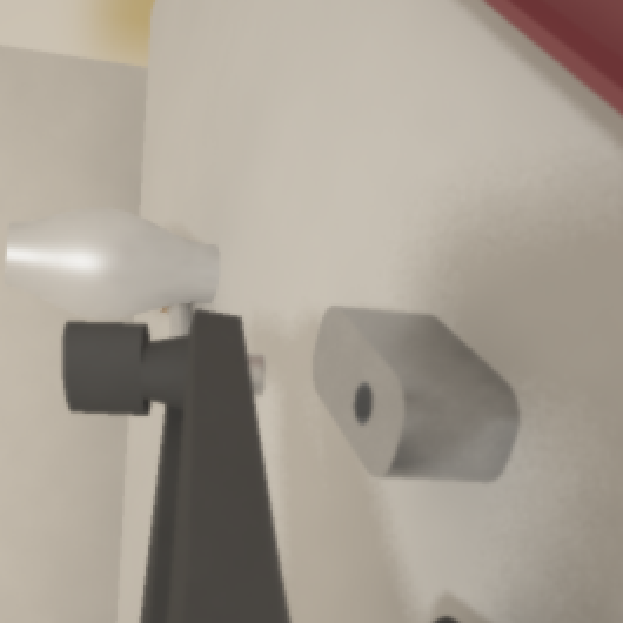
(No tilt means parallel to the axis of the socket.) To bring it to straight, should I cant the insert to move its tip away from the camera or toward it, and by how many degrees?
Tip away from the camera, 21.7°
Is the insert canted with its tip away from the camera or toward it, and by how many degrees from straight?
Tip toward the camera, 21.7°
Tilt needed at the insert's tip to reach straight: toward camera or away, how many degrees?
Away, 21.7°
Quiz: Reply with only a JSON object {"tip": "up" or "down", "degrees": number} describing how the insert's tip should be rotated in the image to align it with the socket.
{"tip": "down", "degrees": 1.6}
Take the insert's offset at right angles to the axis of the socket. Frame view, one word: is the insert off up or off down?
up
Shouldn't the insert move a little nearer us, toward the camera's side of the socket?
Yes
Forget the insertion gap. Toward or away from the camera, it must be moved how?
Toward the camera
